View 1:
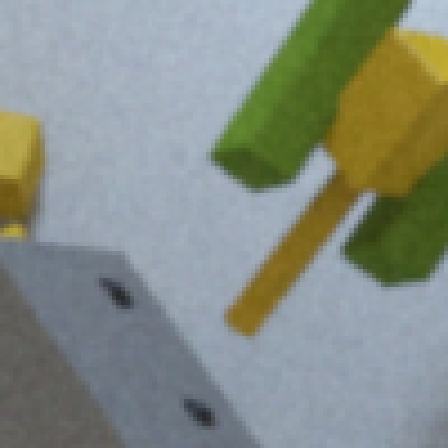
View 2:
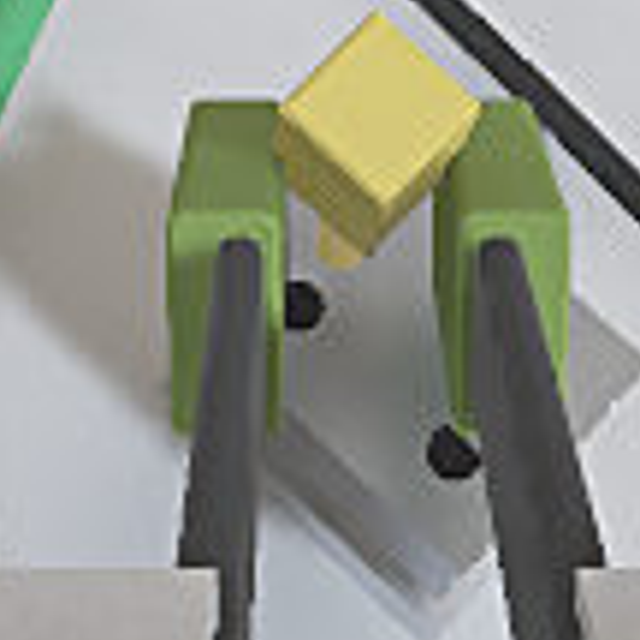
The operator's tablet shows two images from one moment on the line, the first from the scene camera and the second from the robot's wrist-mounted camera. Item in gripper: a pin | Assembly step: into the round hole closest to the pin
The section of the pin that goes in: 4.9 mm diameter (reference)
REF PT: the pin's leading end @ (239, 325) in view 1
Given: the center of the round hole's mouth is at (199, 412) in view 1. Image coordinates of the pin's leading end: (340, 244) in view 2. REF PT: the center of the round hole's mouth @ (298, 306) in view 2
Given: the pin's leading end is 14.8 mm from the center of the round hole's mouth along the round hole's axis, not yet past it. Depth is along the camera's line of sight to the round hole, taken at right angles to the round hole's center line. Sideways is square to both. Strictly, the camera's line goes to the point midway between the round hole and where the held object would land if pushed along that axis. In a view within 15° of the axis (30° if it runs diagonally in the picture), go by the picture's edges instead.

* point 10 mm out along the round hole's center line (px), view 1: (245, 359)
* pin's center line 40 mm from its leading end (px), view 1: (418, 91)
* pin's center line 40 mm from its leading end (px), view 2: (374, 126)
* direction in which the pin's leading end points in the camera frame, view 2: [-0.05, 0.26, 0.96]
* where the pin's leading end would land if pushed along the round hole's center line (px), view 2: (338, 280)
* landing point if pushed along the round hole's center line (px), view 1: (171, 404)

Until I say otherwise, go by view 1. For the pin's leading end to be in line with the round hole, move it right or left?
right

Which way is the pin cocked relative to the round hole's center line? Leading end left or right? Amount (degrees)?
right, 3 degrees

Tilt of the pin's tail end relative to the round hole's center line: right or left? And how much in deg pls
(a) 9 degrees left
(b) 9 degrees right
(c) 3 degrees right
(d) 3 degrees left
d

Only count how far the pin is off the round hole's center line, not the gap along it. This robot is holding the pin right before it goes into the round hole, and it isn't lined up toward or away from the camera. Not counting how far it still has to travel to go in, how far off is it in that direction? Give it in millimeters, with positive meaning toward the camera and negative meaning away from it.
+3.6 mm

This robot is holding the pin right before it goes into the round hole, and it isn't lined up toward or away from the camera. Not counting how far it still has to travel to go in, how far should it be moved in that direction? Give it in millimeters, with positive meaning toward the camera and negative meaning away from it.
-3.6 mm

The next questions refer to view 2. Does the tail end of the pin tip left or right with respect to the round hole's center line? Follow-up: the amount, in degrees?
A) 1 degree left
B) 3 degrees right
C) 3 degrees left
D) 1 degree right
B

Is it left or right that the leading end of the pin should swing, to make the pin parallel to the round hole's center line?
right

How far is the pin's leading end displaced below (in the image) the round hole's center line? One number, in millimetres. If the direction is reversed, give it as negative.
-2.8

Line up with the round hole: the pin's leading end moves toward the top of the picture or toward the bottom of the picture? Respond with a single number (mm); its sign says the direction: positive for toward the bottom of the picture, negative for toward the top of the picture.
2.8
